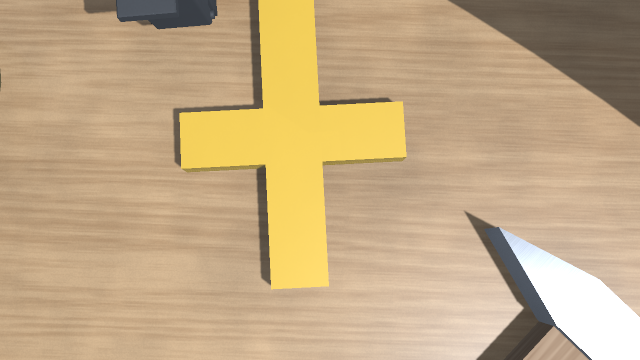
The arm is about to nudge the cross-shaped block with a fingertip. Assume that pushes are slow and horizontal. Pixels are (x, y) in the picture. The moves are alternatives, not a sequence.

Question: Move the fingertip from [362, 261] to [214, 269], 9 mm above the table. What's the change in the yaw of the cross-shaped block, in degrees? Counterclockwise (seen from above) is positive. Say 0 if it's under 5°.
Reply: -42

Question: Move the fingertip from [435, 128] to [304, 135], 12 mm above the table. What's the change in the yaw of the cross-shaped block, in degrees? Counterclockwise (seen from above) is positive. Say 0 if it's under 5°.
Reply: 0

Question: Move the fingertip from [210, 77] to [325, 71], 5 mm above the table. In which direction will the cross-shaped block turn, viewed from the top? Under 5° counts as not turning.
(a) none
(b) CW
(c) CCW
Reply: b

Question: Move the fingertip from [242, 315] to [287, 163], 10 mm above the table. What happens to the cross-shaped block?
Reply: It slides, and turns counterclockwise by about 10° (seen from above).

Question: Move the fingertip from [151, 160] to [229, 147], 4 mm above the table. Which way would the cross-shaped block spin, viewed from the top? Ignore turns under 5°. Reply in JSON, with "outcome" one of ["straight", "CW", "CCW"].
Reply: {"outcome": "straight"}

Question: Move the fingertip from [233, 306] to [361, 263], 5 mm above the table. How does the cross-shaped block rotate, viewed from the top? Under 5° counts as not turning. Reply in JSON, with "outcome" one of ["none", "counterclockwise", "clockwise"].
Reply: {"outcome": "counterclockwise"}

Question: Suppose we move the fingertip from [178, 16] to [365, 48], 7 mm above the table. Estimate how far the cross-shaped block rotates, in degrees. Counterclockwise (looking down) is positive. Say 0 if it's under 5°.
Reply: -45
